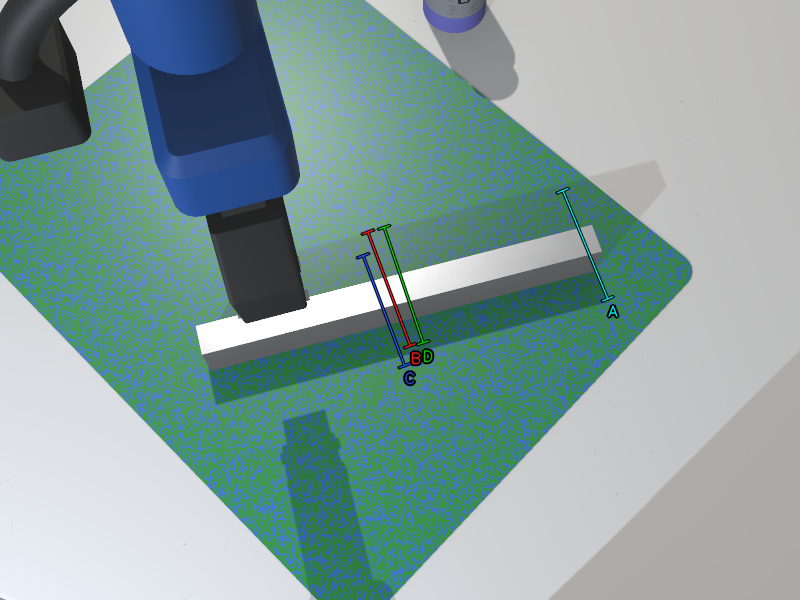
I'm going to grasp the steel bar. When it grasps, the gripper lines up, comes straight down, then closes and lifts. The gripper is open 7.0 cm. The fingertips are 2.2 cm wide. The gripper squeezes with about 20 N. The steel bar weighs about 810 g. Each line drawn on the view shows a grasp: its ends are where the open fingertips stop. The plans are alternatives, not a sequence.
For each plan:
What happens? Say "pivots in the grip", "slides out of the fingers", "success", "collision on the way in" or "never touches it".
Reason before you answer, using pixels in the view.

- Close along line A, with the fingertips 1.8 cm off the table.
Open fingertips: [562, 190] and [607, 298]
Way in: clear.
The fingers overlap it by 0.9 cm from their tips.
Width at the pads: 1.6 cm
Once gripped, the pads press on it head-on.
Weight: about 810 g
Center of mass: [401, 297], 10.6 cm horizontally from the middle of where it's gripped
That's more twist than the pads can resist.
Answer: pivots in the grip

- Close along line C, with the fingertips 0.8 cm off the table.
Open fingertips: [363, 255] and [404, 365]
Way in: clear.
The fingers overlap it by 1.9 cm from their tips.
Width at the pads: 1.7 cm
Once gripped, the pads press on it head-on.
Weight: about 810 g
Center of mass: [401, 297], 1.1 cm horizontally from the middle of where it's gripped
The pads can hold that.
Answer: success
